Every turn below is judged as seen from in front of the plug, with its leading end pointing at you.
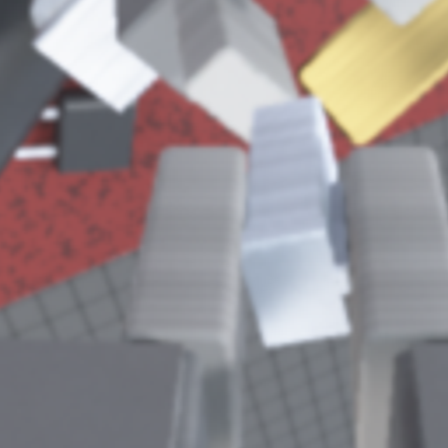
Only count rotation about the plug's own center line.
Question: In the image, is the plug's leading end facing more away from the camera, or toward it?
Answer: Away

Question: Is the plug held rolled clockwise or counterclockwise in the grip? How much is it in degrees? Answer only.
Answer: Clockwise, 12°

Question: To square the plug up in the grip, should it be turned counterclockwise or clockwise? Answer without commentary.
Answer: Counterclockwise
